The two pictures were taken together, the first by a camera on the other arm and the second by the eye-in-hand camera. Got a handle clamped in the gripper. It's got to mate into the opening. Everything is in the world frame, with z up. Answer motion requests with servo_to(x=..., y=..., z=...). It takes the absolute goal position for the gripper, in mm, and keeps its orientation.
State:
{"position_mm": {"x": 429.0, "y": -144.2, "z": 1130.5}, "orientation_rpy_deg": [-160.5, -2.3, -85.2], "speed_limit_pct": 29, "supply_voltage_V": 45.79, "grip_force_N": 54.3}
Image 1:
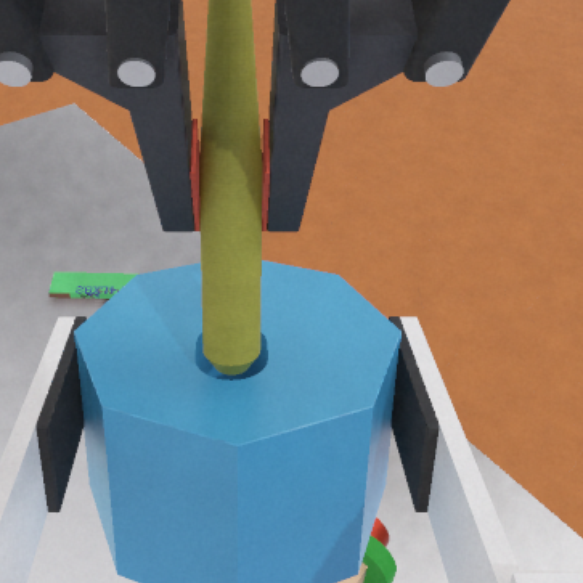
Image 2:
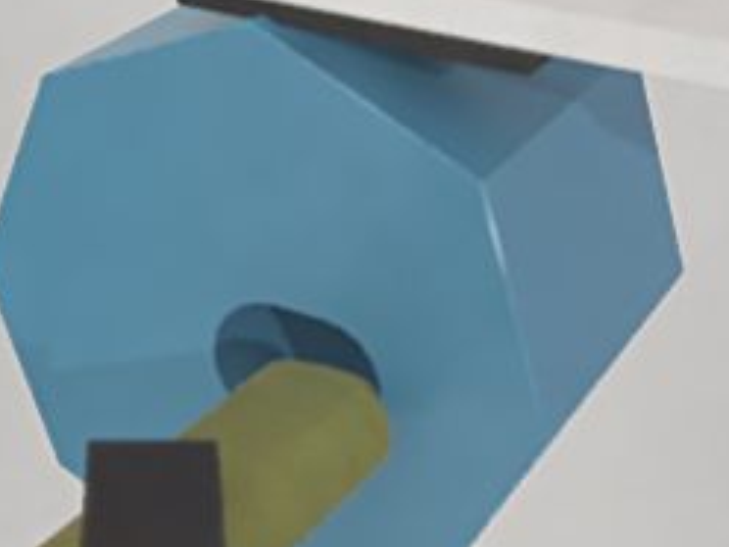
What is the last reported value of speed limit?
29%
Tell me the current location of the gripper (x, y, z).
{"x": 429.0, "y": -144.2, "z": 1130.5}
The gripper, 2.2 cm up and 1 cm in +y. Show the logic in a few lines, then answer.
Now at {"x": 429.0, "y": -144.2, "z": 1130.5}
Move by {"x": 0.0, "y": 10.0, "z": 22.0}
x: 429.0 + 0.0 = 429.0
y: -144.2 + 10.0 = -134.2
z: 1130.5 + 22.0 = 1152.5
Answer: servo_to(x=429.0, y=-134.2, z=1152.5)
